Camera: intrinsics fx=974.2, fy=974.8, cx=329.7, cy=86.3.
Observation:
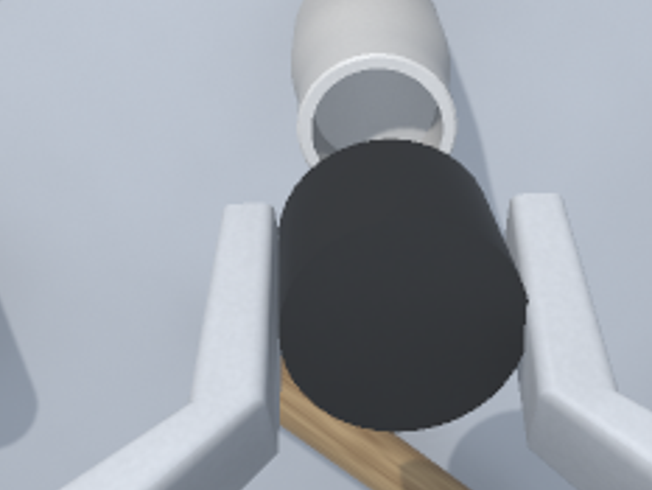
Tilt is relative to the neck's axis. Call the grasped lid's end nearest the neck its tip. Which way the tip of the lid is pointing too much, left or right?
It points too much to the left.

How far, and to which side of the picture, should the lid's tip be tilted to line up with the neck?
3.2° to the right

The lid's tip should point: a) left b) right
b

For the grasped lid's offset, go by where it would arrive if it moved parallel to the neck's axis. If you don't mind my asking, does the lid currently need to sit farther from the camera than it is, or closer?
closer

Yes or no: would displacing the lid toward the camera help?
Yes

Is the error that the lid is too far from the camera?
Yes
